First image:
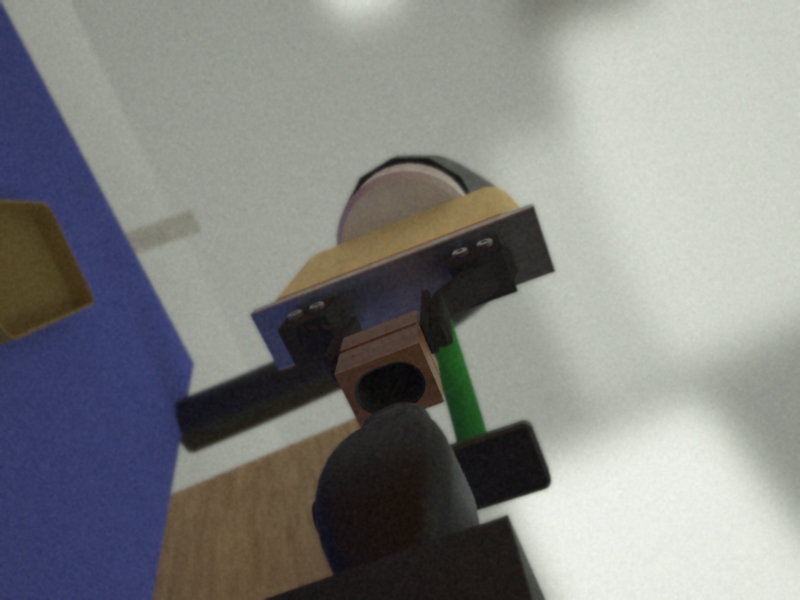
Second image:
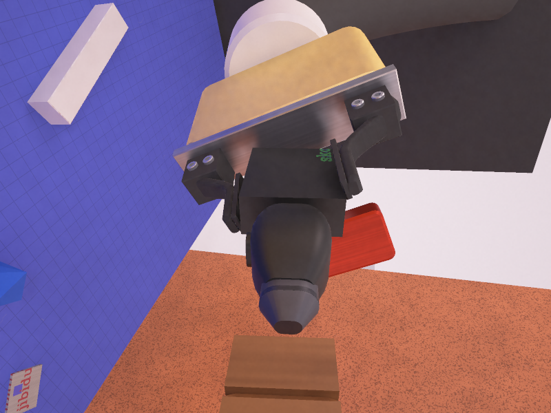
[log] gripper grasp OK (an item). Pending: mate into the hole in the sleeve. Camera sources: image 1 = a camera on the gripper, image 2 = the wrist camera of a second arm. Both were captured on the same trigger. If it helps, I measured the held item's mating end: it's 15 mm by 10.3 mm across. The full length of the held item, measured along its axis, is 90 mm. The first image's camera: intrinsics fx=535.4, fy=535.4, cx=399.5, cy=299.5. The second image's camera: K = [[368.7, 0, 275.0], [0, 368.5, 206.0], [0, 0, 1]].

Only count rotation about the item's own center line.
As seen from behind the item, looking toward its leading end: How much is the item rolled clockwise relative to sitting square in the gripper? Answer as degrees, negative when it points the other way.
-22
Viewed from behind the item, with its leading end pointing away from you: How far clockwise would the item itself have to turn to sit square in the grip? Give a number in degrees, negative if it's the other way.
+22
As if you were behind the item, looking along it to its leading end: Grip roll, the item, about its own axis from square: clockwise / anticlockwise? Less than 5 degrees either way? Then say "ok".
Anticlockwise
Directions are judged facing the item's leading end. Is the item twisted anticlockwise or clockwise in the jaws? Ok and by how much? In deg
Clockwise, 22 degrees
